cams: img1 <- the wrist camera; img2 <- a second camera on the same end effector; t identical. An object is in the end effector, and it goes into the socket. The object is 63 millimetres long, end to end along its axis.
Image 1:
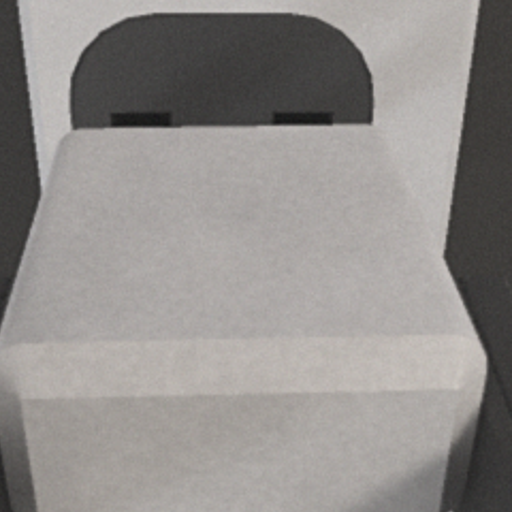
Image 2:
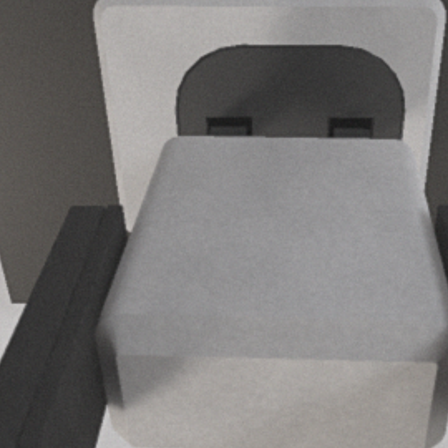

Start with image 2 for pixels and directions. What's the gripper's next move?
It's lined up and straight, so slide it straight in.
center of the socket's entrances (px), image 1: [222, 132]
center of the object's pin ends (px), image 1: [221, 137]
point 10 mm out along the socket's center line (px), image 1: [222, 164]
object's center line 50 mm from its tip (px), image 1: [234, 361]
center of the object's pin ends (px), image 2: [290, 136]
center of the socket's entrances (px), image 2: [289, 132]
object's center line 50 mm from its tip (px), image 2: [280, 323]
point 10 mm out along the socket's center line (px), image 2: [289, 158]
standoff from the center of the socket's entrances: 2 mm
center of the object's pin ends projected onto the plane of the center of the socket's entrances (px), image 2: [290, 132]
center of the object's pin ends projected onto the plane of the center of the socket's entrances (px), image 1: [221, 132]
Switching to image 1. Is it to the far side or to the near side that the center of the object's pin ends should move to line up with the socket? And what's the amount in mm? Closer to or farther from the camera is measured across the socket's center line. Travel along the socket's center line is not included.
0 mm
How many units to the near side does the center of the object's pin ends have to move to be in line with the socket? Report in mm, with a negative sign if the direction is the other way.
0
